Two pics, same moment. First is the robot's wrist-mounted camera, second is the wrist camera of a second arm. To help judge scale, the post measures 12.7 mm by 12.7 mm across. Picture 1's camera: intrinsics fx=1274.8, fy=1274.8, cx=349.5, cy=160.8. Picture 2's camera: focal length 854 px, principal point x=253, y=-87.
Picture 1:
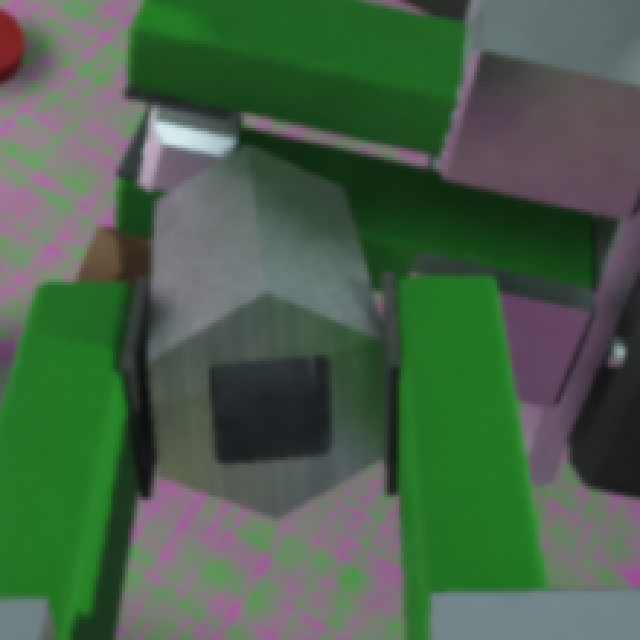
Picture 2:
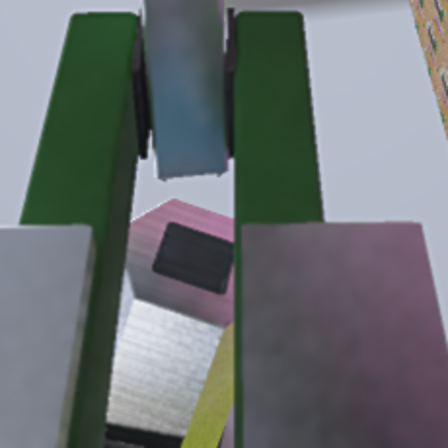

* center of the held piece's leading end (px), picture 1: x=253, y=241
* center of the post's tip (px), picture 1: x=186, y=172
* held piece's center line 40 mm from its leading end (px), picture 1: x=271, y=404
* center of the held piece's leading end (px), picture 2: x=195, y=256
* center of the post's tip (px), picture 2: x=190, y=159
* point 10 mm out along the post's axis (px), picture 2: x=193, y=203
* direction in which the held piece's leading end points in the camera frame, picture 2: [0.28, -0.90, -0.33]
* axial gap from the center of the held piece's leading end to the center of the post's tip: 0.0121 m
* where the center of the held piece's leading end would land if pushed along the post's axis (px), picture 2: x=192, y=202
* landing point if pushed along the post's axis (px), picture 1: x=257, y=185

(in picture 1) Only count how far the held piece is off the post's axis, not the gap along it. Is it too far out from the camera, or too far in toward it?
Too far out from the camera, 1.0 mm.

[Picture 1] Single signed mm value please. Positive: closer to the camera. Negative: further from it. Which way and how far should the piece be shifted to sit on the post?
1.0

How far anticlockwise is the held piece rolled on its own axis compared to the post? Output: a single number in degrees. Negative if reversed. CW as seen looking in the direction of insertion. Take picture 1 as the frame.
16

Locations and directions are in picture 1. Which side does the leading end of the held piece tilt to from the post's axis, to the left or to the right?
left

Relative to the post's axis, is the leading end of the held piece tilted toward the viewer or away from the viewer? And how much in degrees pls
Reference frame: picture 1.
away, 17°

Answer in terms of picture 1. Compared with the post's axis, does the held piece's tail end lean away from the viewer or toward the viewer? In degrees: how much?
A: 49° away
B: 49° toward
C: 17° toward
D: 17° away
C

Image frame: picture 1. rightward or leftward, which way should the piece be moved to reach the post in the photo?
leftward

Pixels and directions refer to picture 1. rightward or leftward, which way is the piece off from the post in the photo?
rightward

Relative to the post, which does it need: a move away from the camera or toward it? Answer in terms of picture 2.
away
